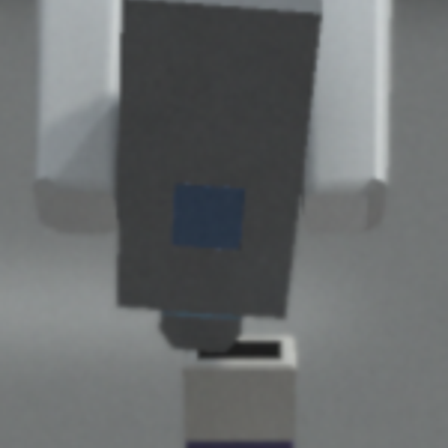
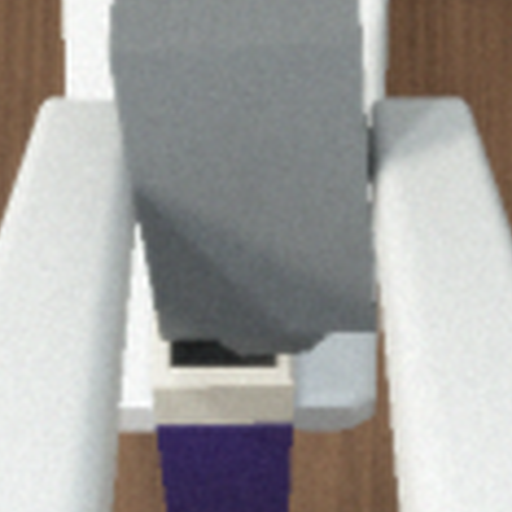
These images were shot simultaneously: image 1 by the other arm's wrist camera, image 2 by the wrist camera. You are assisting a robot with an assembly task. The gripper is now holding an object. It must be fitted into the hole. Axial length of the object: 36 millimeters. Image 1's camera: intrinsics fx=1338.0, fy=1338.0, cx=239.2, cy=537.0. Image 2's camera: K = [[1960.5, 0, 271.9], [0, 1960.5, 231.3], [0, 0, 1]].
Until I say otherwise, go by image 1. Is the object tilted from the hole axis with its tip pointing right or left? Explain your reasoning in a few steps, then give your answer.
Tip at (199, 342)
30 mm back along its center line: (219, 45)
If it were straight, that would be at (193, 18)
The difference has a component of 25.5 px right
At about 11.85 px/mm, that's 25.5 / 11.85 = 2.2 mm
Its tail end leans asin(2.2 / 30) = 4° that way, so its tip points left
Answer: Left
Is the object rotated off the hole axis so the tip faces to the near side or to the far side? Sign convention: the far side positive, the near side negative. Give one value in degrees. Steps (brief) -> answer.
If it were straight, the object would be seen about 68° from end-on
It's seen about 54° from end-on
Its tail end leans 68 - 54 = 14° to the near side, so its tip points to the far side
Answer: 14
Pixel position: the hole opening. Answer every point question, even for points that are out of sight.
(239, 349)
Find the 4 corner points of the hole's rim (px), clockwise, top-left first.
(197, 339), (281, 339), (282, 360), (196, 360)
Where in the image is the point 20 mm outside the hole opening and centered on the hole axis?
(239, 143)
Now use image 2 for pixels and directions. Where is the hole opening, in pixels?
(222, 337)
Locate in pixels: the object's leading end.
(274, 338)
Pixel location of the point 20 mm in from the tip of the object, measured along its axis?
(254, 159)
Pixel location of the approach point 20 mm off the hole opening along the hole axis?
(218, 215)
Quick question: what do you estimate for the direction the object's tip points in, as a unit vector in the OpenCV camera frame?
[0.07, 0.65, 0.75]
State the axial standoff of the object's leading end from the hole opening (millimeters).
0.6
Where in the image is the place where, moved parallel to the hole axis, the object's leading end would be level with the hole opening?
(274, 342)
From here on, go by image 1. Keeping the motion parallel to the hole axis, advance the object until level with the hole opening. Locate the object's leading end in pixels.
(199, 348)
